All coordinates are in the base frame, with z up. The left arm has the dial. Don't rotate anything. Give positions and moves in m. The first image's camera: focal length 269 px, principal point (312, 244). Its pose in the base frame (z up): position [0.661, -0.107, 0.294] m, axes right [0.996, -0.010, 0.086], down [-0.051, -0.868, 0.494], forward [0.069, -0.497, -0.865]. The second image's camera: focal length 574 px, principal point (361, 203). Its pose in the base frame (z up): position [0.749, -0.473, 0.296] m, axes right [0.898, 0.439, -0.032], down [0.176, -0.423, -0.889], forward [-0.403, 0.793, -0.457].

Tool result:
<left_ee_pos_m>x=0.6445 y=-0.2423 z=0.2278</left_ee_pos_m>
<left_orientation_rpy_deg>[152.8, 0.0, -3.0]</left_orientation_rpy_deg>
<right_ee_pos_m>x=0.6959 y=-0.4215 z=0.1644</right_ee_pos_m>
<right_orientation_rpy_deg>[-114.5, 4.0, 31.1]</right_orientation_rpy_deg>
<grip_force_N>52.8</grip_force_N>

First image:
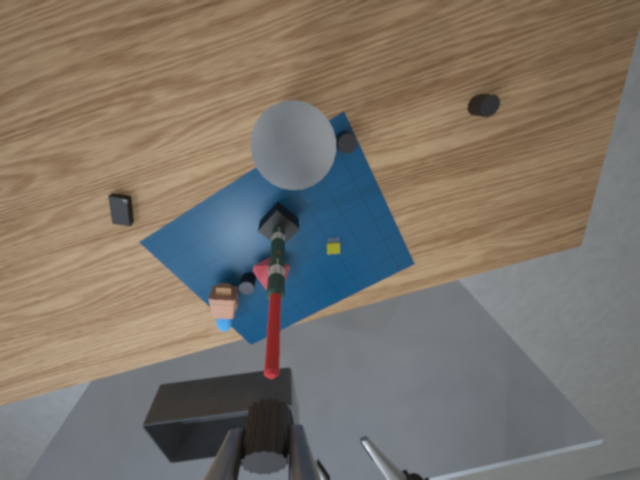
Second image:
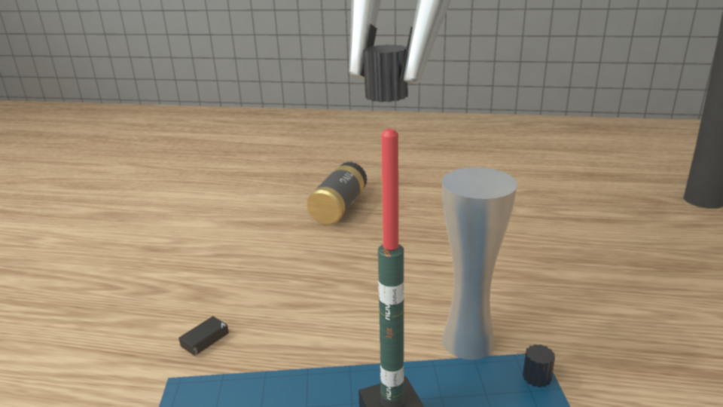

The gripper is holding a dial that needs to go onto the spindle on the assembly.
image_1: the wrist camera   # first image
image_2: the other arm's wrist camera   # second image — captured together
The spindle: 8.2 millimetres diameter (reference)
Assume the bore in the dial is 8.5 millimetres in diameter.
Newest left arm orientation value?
[152.8, 0.0, -3.0]
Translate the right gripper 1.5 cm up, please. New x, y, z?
x=0.6959 y=-0.4215 z=0.1794
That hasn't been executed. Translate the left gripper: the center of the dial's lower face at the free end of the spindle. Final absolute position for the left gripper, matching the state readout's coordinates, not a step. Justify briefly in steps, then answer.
Now at x=0.6445 y=-0.2423 z=0.2278
Move by x=0.0007 y=0.0016 z=-0.0167
x: 0.6445 + 0.0007 = 0.6452
y: -0.2423 + 0.0016 = -0.2407
z: 0.2278 - 0.0167 = 0.2111
=> x=0.6452 y=-0.2407 z=0.2111
